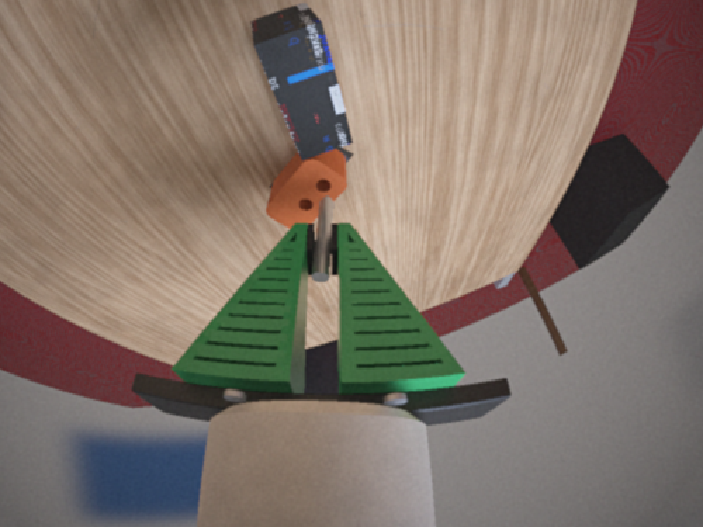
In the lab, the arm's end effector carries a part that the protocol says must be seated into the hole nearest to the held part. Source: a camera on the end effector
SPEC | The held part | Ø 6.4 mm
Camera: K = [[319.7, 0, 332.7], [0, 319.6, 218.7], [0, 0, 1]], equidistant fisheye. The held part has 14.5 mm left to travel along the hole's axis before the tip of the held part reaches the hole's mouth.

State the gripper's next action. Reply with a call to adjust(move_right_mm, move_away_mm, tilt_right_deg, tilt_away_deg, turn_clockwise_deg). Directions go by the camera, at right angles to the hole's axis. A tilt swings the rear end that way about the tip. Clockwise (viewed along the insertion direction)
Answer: adjust(-1.9, 3.4, 2, -4, 0)
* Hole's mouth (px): (323, 185)
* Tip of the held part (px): (327, 197)
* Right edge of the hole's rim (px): (331, 186)
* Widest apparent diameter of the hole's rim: 16 px
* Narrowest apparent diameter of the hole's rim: 13 px
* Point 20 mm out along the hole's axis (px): (322, 211)
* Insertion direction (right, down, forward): [0.01, -0.64, 0.77]
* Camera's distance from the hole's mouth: 15.8 cm
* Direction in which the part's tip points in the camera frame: [0.04, -0.69, 0.72]
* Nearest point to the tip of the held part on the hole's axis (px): (322, 203)
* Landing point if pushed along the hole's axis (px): (327, 180)
